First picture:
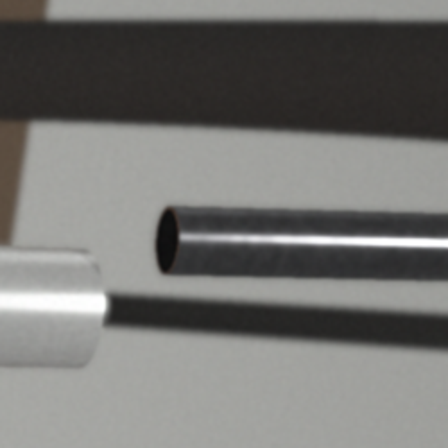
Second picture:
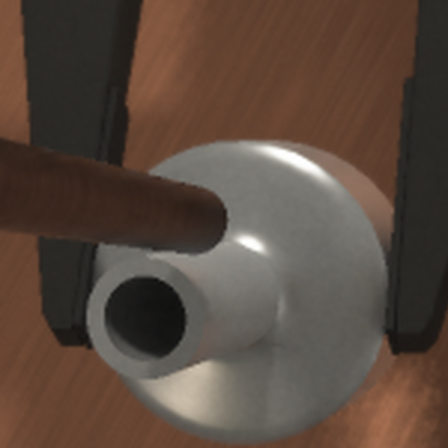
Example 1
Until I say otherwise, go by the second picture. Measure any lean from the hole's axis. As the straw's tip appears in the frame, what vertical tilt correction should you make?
Tip tilted up
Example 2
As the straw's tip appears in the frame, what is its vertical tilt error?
Tip tilted down
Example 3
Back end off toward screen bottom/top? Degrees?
Toward screen top, 5°
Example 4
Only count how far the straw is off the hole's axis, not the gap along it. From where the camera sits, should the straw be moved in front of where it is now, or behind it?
behind
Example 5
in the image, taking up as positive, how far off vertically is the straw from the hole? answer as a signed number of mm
+8 mm
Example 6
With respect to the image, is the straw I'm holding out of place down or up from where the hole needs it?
up
